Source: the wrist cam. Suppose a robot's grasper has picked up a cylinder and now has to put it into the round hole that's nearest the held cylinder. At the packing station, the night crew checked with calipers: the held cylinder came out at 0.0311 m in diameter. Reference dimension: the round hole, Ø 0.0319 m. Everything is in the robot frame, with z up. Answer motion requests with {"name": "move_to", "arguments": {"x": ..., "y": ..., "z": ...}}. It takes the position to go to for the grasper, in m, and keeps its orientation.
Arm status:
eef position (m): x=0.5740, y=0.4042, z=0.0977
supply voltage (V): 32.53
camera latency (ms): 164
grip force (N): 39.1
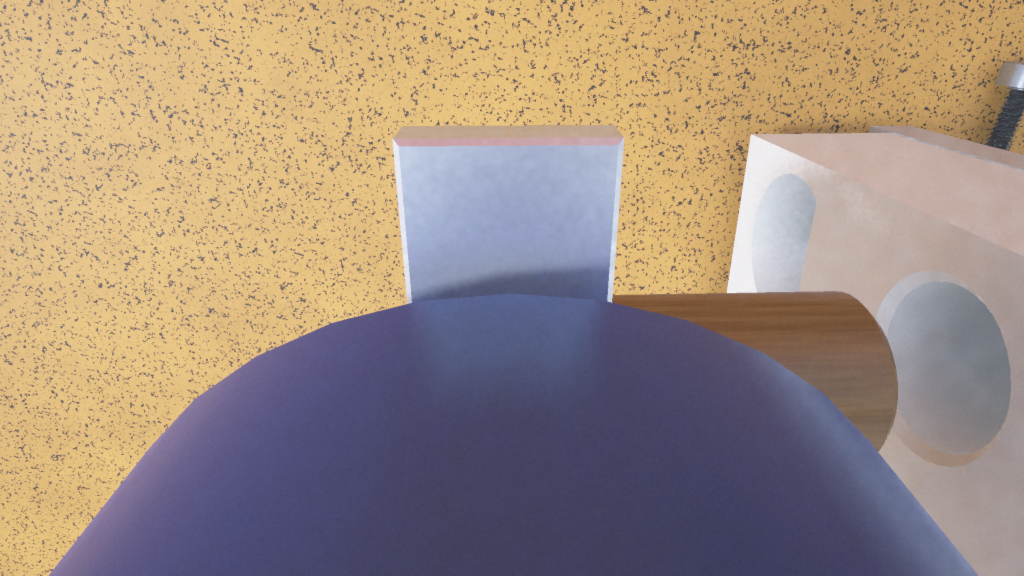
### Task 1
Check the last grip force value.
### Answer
39.1 N
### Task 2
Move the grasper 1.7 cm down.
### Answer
{"name": "move_to", "arguments": {"x": 0.5740, "y": 0.4042, "z": 0.0807}}
